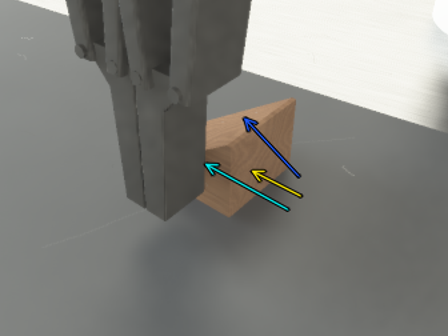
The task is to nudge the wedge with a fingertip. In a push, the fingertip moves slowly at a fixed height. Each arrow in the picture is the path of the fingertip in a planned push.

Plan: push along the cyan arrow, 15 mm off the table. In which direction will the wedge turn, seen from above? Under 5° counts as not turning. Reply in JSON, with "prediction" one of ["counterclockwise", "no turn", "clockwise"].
{"prediction": "clockwise"}
